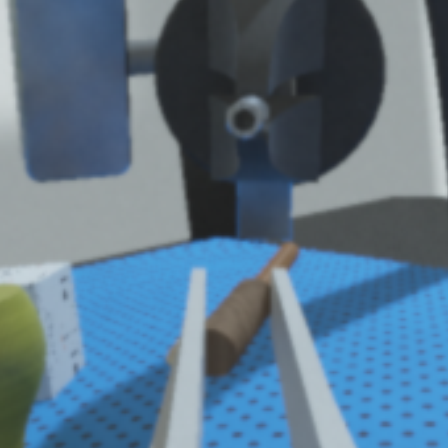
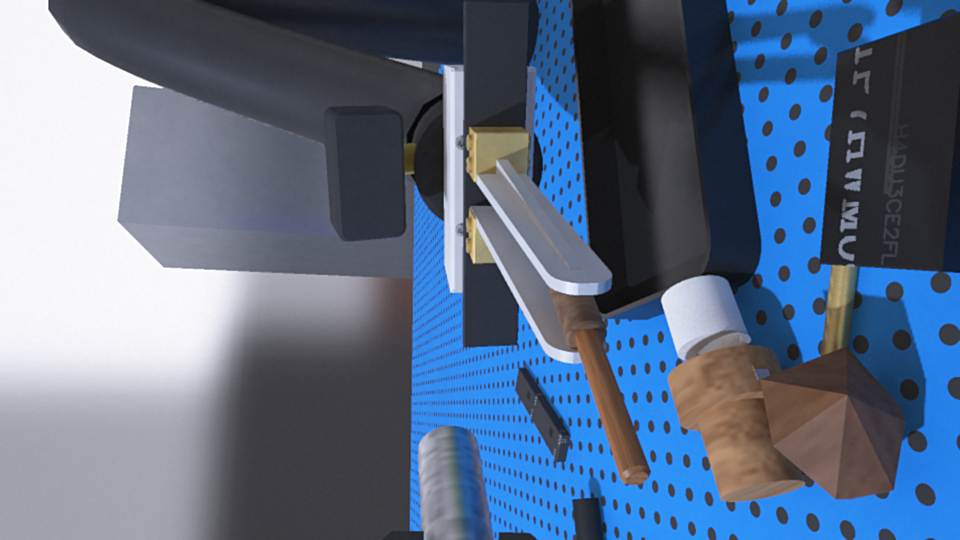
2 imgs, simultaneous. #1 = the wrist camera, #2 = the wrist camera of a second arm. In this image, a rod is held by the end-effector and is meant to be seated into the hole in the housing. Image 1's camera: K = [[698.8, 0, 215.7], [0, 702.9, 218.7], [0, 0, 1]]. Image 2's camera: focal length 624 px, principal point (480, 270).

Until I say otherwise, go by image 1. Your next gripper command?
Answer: Tilt the rod's back end 10.2 deg to the right, pivoting on its tip. Move the rod 11.3 mm to the left and 29.9 mm toward the top of the picture. Then slide it straight in.
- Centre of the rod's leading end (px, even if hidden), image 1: (290, 252)
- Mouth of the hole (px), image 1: (244, 120)
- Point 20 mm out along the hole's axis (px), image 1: (234, 130)
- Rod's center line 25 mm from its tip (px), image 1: (263, 286)
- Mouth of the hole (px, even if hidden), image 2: (448, 447)
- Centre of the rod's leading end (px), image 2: (637, 478)
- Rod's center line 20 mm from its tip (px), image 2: (603, 383)
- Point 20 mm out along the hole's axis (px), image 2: (439, 362)
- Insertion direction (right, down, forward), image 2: [0.12, 0.46, -0.88]
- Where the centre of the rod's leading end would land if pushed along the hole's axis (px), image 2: (642, 491)
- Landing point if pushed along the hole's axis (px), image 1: (290, 248)

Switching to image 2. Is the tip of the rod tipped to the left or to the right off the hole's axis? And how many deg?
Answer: 2.9 deg left

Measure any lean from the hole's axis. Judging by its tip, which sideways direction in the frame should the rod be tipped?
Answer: Right
